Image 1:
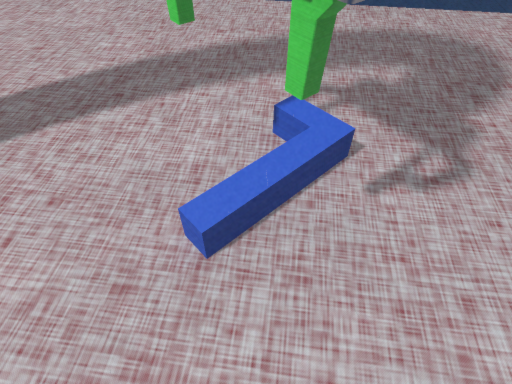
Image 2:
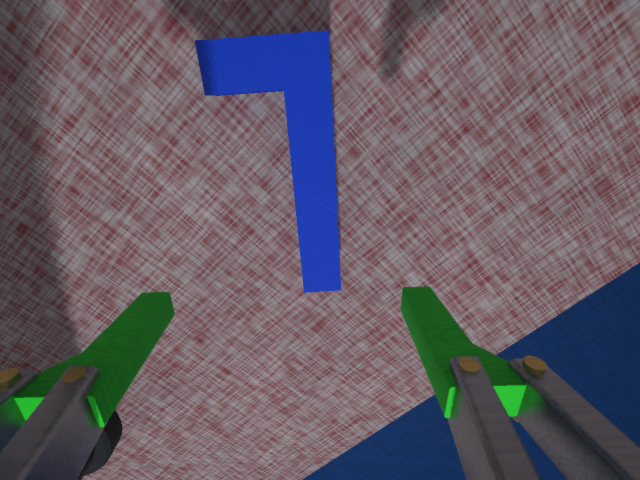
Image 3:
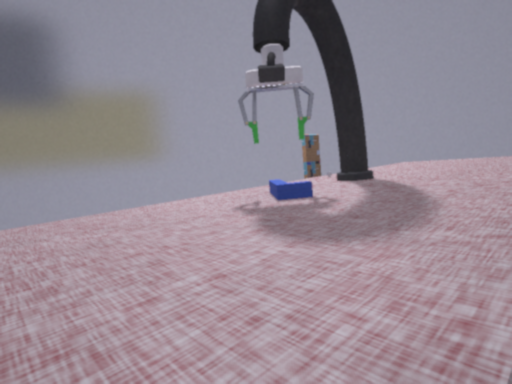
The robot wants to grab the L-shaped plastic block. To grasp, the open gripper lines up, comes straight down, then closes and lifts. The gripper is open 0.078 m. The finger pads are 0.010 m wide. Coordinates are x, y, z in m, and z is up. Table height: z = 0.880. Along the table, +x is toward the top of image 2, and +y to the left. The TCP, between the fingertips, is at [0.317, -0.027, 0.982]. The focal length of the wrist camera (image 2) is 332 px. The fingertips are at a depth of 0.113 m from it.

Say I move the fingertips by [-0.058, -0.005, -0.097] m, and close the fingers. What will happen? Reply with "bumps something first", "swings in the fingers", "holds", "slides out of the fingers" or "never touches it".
never touches it

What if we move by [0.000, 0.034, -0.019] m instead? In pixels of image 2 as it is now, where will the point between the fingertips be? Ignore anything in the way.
[204, 274]

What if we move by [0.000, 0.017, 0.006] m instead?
[235, 311]

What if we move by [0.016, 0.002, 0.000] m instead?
[278, 260]

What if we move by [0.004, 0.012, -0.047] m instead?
[268, 237]

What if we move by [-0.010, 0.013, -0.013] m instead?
[256, 304]

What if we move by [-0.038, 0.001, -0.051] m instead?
[294, 307]

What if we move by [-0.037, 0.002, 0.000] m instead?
[284, 382]

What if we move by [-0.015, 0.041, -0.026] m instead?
[197, 297]
